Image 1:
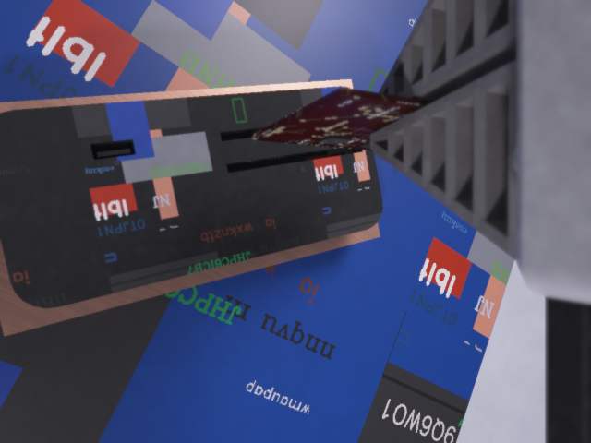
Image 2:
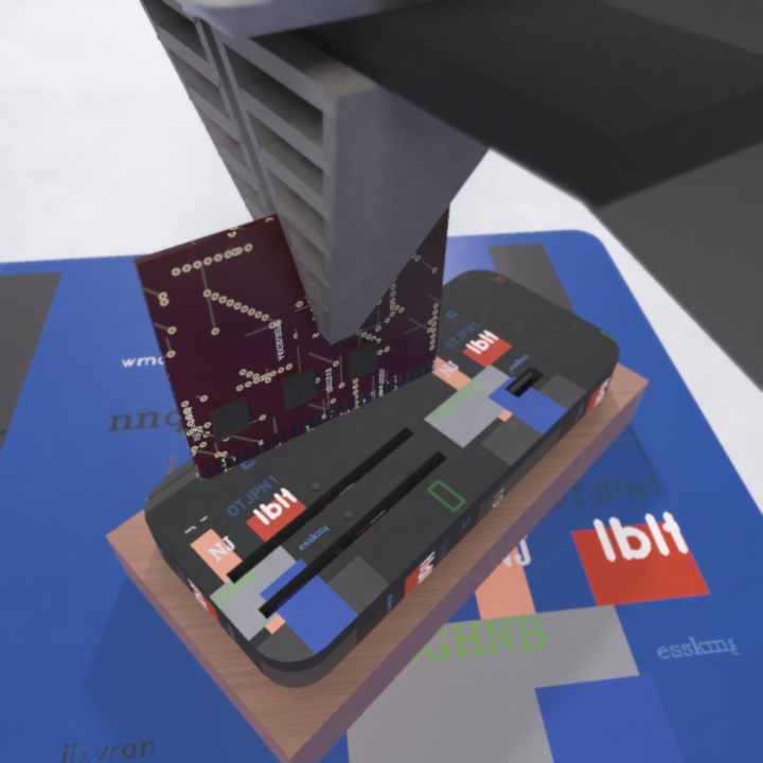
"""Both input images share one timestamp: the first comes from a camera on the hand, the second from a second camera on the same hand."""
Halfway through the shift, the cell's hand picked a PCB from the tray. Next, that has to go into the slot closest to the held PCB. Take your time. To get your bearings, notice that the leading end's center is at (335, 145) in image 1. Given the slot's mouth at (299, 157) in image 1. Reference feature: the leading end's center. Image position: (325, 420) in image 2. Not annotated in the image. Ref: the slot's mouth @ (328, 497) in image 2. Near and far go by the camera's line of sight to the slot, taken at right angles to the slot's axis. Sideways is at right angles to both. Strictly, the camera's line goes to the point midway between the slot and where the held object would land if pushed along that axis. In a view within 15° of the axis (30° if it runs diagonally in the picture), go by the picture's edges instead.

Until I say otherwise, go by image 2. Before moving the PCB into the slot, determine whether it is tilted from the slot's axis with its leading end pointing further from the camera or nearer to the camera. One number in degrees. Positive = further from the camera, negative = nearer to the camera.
-2

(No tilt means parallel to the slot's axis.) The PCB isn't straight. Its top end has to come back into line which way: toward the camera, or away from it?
toward

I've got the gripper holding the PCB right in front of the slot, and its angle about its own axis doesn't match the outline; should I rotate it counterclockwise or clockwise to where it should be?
Rotate it 12° counterclockwise.

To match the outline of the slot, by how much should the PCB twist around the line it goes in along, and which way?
Anticlockwise, 12°.

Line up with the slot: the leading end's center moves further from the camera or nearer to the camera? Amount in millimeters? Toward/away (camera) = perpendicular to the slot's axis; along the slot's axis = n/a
nearer, 1.1 mm

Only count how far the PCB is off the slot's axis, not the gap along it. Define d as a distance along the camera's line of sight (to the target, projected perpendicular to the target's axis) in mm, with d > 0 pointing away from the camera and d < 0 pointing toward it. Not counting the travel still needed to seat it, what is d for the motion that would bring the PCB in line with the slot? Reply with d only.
-1.1
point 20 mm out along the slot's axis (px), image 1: (327, 147)
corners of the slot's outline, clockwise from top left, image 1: (226, 164), (361, 144), (362, 151), (228, 172)
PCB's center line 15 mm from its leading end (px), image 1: (362, 136)
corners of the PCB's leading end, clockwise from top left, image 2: (201, 476), (427, 368), (431, 372), (204, 482)
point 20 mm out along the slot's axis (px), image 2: (324, 445)
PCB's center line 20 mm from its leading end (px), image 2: (320, 348)
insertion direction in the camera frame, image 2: [-0.01, 0.69, 0.72]
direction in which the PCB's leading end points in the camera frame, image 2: [-0.01, 0.72, 0.69]
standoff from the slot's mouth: 27.1 mm
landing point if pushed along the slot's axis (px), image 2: (331, 493)
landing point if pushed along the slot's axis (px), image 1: (297, 159)

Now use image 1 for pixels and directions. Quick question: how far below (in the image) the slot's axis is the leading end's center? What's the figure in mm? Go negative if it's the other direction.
+0.2

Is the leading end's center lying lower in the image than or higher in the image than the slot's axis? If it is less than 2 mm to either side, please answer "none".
none
